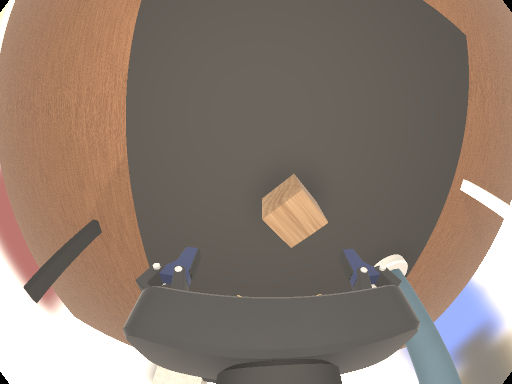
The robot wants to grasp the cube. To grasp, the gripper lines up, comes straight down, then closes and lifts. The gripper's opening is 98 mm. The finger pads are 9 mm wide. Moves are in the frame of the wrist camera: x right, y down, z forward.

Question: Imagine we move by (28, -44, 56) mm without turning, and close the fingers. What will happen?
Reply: The fingers miss it, and close on air.
